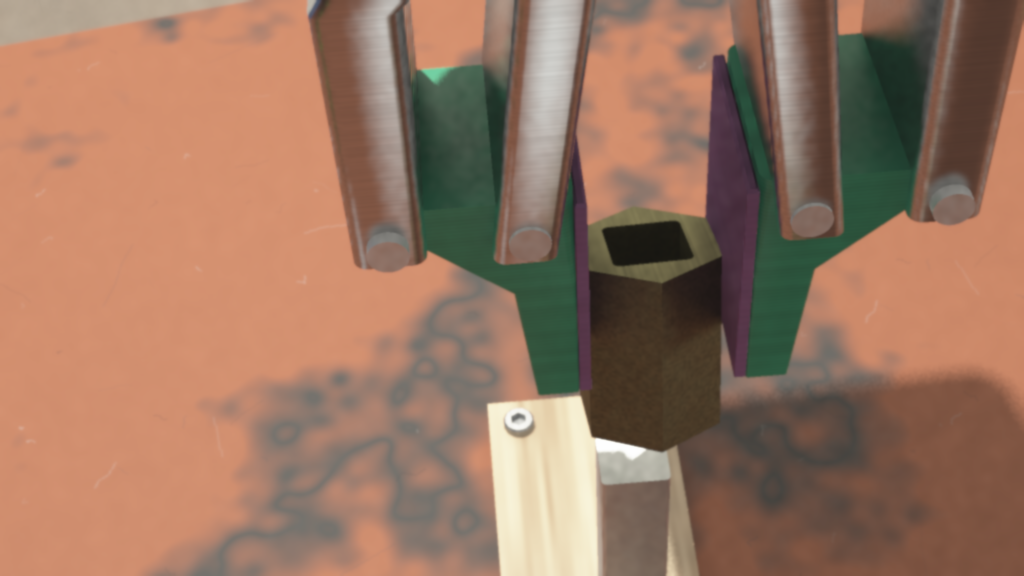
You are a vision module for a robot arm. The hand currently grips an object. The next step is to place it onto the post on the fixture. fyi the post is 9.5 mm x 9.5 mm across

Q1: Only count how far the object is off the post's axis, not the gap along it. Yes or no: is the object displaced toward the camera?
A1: Yes
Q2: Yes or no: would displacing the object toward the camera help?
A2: No
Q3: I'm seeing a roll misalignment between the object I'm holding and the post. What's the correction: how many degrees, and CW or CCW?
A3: 3° CW
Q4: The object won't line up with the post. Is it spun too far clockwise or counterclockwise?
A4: It's spun 3° too far counterclockwise.
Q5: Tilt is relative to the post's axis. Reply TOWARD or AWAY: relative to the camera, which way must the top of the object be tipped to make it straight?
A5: TOWARD
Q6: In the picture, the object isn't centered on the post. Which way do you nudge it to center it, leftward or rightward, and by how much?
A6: Leftward, 2 mm
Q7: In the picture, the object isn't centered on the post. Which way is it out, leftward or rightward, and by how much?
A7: Rightward, 2 mm
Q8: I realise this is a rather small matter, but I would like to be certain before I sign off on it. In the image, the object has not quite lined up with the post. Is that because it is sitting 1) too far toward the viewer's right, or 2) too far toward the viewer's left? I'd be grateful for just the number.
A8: 1
